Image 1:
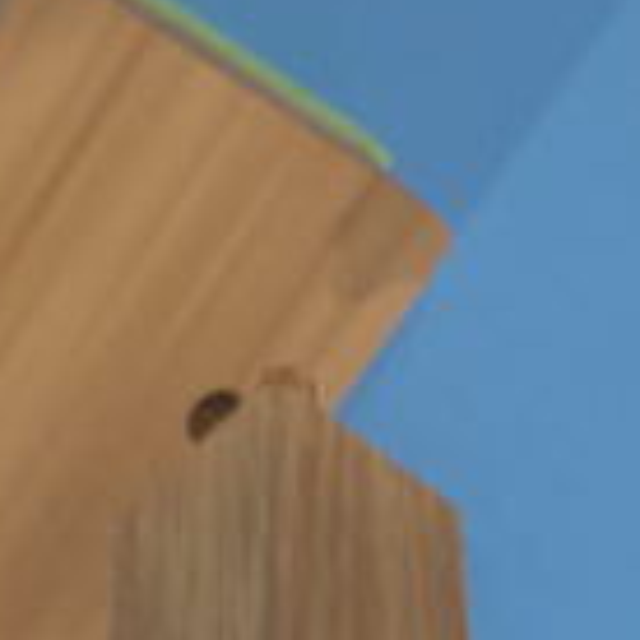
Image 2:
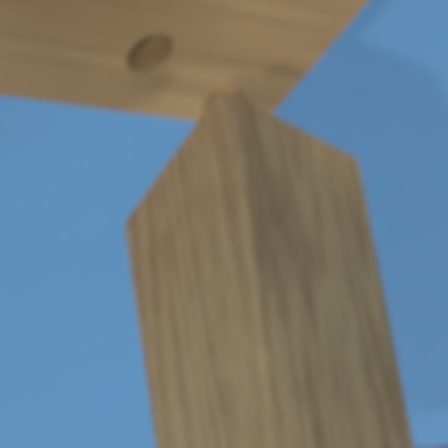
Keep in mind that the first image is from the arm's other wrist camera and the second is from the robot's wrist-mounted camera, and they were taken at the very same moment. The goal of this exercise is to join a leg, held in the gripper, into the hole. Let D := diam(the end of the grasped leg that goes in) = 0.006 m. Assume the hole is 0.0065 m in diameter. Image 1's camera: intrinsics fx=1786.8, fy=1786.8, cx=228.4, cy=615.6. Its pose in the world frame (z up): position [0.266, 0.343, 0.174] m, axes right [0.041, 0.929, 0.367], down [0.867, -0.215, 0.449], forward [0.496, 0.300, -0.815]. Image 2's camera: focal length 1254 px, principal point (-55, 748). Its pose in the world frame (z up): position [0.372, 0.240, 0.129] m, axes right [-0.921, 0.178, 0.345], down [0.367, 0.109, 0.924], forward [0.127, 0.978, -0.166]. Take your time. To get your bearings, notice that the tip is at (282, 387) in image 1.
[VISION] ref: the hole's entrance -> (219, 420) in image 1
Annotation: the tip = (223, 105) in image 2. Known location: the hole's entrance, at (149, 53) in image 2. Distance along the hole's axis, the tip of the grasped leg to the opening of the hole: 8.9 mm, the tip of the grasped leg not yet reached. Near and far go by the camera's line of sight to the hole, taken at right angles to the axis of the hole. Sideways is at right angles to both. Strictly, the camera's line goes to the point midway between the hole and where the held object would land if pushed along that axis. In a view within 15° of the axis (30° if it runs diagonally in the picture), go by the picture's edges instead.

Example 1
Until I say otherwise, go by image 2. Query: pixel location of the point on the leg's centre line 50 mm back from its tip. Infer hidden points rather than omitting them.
(270, 383)
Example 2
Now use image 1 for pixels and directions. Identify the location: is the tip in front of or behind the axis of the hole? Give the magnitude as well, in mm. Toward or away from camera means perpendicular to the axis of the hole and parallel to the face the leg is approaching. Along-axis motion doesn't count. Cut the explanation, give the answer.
In front, 4.6 mm
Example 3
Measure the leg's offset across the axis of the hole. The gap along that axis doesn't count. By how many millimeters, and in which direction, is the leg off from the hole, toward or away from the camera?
4.6 mm toward the camera
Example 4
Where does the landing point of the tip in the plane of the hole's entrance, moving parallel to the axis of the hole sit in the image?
(251, 346)
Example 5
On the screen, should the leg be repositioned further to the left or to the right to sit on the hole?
It should be repositioned further to the left.
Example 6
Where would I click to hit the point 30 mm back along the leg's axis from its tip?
(285, 624)
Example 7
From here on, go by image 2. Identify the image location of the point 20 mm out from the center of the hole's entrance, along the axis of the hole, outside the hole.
(193, 180)
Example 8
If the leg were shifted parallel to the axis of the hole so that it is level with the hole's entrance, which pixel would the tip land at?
(203, 50)
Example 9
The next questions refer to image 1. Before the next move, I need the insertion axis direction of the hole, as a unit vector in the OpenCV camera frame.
[-0.31, -0.54, 0.79]
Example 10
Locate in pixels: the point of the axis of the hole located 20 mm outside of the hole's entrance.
(288, 524)
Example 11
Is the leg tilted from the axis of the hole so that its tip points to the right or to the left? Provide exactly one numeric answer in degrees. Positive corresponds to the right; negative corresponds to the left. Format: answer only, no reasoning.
21
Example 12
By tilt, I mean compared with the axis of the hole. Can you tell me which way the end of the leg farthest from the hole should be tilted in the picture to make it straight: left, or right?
Right
